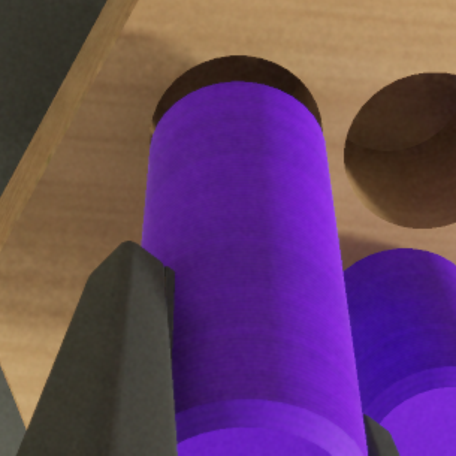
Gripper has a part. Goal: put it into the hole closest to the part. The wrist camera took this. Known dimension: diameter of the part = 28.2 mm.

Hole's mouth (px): (236, 136)
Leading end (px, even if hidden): (237, 149)
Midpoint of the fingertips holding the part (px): (243, 353)
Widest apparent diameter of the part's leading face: 150 px
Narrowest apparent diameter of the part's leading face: 122 px
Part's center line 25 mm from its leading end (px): (240, 251)
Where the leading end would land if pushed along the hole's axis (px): (235, 137)
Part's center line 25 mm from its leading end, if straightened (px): (249, 223)
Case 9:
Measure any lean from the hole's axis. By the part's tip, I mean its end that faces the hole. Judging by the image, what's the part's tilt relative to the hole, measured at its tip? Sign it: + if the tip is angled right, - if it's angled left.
5°
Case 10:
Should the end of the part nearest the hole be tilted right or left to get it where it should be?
left
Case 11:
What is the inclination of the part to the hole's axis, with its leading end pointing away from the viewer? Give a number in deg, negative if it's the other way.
-10
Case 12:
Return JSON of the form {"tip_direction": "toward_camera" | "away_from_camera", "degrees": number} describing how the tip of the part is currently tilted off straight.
{"tip_direction": "toward_camera", "degrees": 10}
